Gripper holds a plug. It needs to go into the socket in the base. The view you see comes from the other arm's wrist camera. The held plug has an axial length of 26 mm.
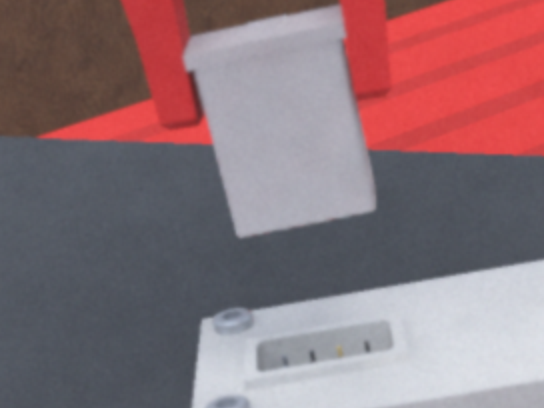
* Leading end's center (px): (307, 212)
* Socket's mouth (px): (324, 345)
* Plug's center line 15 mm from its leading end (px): (283, 109)
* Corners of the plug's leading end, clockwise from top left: (241, 214), (375, 187), (376, 211), (236, 239)
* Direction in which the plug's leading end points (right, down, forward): [0.20, 0.86, 0.47]
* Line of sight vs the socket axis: 67°
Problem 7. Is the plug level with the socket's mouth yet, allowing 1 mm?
No
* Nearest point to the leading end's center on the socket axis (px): (298, 210)
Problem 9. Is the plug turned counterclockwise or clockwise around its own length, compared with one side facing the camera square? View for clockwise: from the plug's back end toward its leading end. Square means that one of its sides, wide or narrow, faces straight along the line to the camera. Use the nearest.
Clockwise
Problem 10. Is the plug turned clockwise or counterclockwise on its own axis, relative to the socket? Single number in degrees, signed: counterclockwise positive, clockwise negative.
-3
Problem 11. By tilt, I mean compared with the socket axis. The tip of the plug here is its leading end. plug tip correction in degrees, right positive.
-2
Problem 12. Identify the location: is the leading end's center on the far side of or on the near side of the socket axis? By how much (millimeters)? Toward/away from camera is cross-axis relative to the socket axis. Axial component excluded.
1.8 mm to the near side
